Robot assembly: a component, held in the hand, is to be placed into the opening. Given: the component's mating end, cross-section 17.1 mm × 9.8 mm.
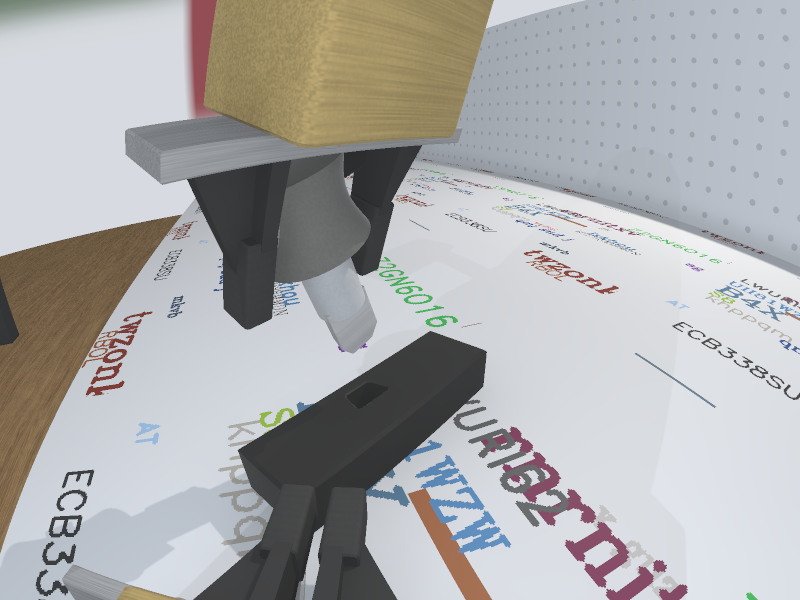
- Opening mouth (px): (365, 392)
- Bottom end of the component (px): (358, 341)
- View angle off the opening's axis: 53.2 degrees
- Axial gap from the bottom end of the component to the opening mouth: 21 mm
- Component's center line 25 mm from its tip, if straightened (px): (353, 279)
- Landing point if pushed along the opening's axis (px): (361, 387)
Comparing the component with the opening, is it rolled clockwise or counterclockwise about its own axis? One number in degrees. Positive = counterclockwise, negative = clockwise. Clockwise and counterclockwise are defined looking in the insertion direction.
-6.0
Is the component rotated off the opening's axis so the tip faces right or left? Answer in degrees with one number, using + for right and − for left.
14.0
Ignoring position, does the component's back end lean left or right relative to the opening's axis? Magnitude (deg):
14.0 degrees left
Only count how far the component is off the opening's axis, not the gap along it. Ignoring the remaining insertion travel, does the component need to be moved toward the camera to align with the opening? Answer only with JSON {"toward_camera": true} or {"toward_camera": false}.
{"toward_camera": true}
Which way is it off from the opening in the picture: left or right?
Left
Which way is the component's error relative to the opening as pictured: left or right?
Left
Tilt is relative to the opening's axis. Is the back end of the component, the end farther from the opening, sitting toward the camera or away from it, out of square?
Toward the camera
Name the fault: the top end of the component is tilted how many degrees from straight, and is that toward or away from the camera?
16.1 degrees toward the camera
